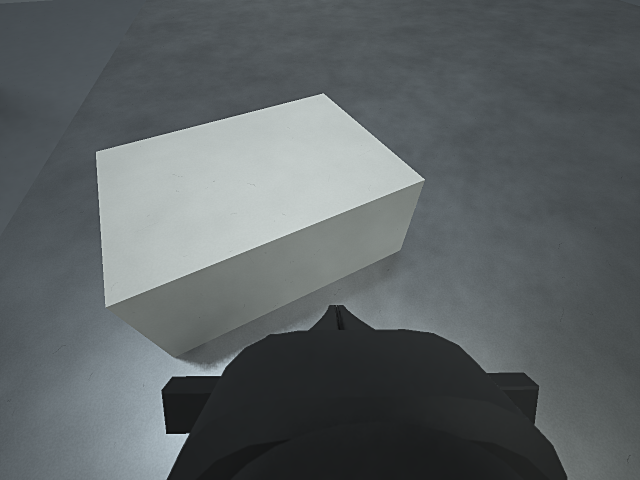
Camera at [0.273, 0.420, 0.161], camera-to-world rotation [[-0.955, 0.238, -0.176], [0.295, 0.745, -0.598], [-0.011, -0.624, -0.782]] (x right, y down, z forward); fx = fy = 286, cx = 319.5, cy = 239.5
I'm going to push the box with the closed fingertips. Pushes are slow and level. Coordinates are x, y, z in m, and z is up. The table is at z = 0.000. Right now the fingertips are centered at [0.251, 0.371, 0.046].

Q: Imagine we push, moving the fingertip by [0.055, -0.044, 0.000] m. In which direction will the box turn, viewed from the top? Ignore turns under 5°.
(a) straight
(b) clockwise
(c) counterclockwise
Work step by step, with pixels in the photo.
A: The push goes from [336, 310] to [198, 260].
In the photo, it goes mostly left.
The center of mass is at [260, 204]. Projected to the push's height, it's at [255, 186].
The push's line passes below the center of mass.
Pushing left, below the center of mass, turns it clockwise.
Answer: b
